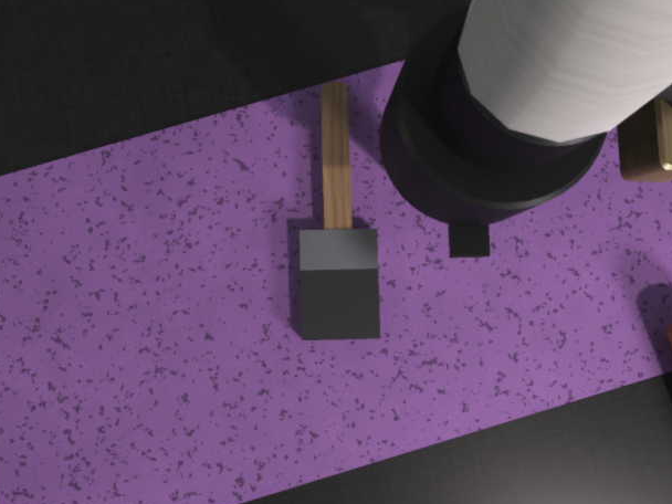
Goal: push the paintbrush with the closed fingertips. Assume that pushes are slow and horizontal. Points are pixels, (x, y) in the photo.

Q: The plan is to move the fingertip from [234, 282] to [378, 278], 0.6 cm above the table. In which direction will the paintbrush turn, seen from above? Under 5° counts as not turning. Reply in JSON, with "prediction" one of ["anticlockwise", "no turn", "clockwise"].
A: {"prediction": "anticlockwise"}
